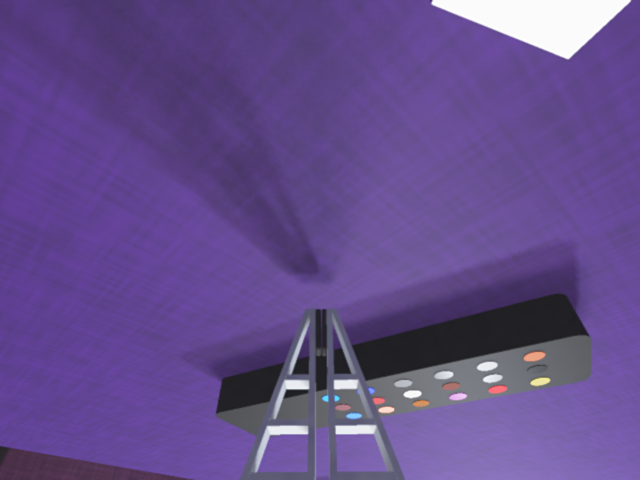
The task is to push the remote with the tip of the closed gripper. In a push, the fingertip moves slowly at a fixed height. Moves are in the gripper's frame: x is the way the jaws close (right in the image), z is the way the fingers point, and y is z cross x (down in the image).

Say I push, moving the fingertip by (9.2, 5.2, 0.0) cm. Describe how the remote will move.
It slides, and turns clockwise by about 30° (seen from above).
